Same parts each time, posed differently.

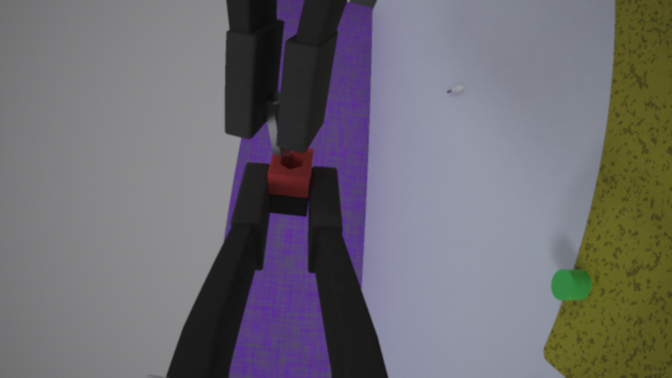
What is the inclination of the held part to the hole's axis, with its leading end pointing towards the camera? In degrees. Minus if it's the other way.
+1
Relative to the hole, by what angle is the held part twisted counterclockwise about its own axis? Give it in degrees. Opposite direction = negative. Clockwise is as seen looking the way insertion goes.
-4
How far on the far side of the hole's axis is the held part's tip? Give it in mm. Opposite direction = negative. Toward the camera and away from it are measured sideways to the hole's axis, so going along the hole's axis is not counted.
+1.9
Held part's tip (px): (283, 151)
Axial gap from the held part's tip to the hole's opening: 3.2 mm

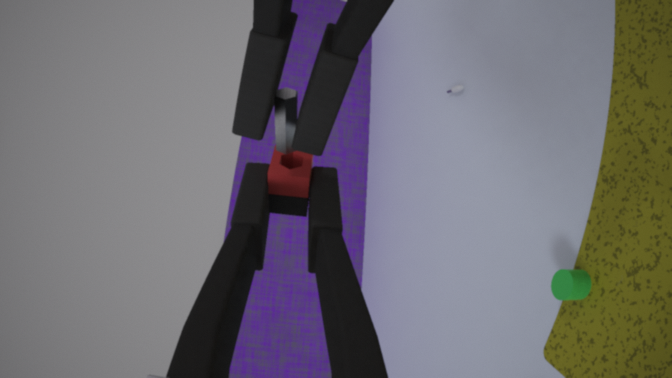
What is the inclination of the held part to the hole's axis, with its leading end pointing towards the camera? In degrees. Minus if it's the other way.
-2
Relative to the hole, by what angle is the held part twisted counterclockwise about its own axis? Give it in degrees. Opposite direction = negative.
+5
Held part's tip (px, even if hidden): (286, 147)
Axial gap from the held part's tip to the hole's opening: 6.3 mm

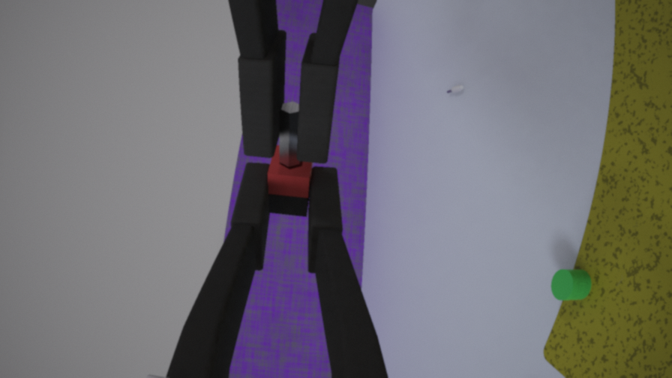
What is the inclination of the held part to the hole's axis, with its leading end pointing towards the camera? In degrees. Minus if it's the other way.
0
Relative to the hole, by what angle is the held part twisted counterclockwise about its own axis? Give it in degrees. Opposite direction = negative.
0
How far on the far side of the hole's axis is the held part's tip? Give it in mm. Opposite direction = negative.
0.0
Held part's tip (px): (290, 160)
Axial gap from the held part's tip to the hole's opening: 0.2 mm

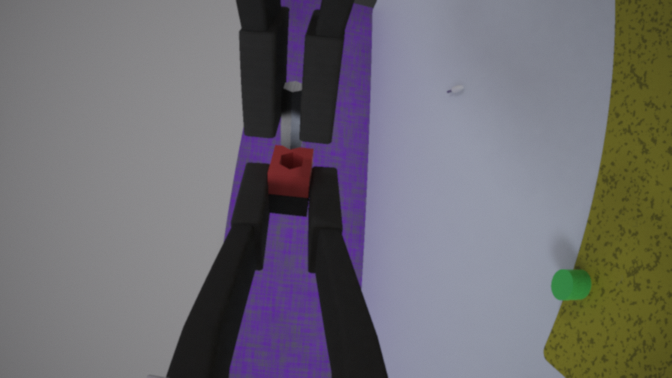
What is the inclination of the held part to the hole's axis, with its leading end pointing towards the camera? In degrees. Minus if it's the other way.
0
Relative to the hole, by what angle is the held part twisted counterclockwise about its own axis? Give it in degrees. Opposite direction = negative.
0
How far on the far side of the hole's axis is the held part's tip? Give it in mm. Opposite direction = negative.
0.0
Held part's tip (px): (291, 143)
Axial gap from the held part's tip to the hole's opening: 8.7 mm

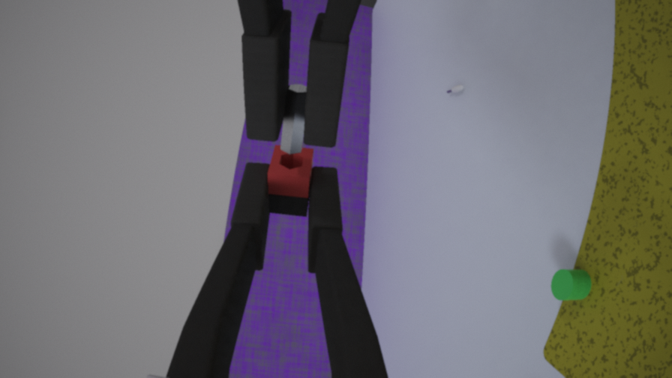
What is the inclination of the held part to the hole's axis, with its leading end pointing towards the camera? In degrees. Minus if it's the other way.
+8
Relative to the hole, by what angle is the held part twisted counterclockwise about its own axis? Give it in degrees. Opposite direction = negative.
0
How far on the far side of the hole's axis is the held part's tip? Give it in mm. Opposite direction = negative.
-2.0
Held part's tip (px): (291, 148)
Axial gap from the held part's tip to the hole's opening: 7.5 mm

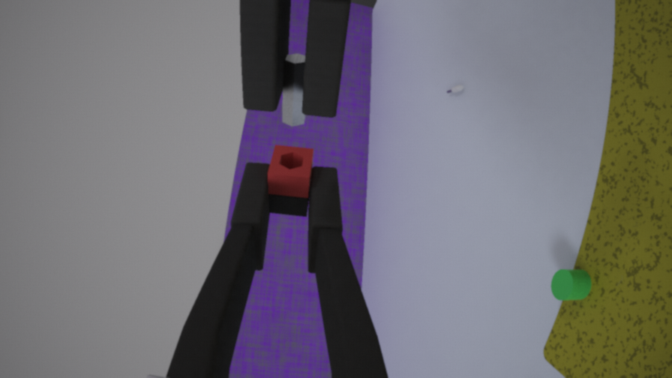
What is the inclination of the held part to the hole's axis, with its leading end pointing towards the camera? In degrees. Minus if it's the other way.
0
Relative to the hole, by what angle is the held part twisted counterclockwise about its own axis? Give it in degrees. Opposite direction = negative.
0
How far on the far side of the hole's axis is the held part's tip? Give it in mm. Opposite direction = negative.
-0.2
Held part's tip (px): (293, 120)
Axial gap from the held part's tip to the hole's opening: 19.3 mm

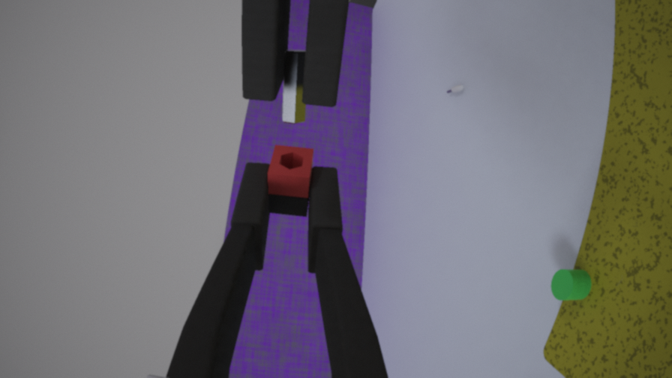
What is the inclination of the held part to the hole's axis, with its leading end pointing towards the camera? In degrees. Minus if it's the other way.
+20
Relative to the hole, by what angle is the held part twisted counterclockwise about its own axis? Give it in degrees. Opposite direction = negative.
+12
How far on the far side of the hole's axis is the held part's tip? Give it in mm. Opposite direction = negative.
-2.4
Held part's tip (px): (293, 121)
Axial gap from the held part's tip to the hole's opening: 20.7 mm

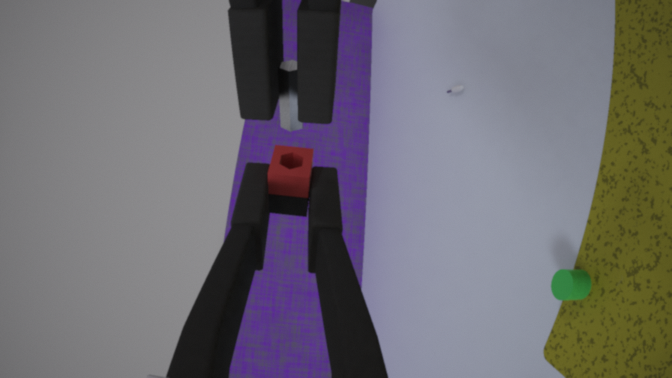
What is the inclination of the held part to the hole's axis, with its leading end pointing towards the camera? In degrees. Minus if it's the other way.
-2
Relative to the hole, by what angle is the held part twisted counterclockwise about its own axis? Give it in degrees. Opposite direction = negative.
0
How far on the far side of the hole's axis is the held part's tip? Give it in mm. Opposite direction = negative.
+0.1
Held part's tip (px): (292, 125)
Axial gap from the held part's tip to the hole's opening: 17.1 mm
